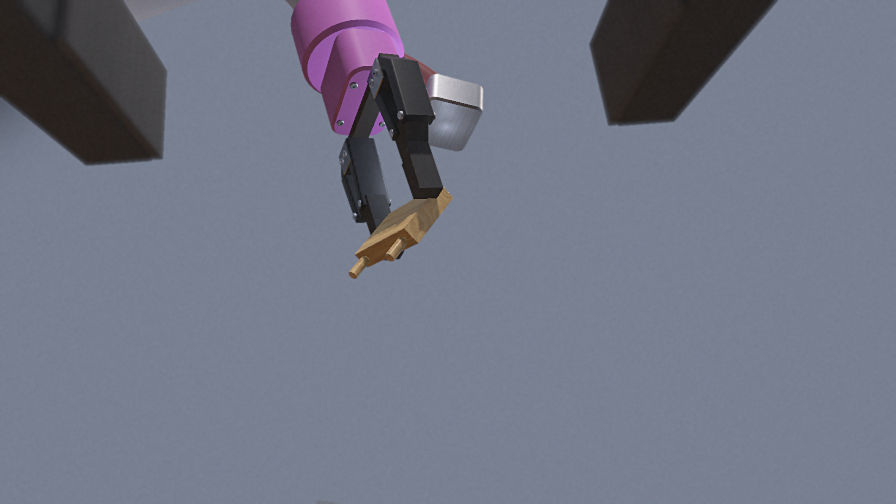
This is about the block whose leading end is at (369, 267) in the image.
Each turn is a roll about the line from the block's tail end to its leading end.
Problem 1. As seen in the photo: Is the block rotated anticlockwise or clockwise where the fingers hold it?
Clockwise
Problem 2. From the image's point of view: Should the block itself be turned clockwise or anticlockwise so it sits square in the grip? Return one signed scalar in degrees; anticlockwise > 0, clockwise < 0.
+19
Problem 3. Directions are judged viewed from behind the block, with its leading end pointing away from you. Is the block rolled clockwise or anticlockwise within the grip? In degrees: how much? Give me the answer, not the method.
Anticlockwise, 19 deg
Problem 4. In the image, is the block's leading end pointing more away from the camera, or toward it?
Toward
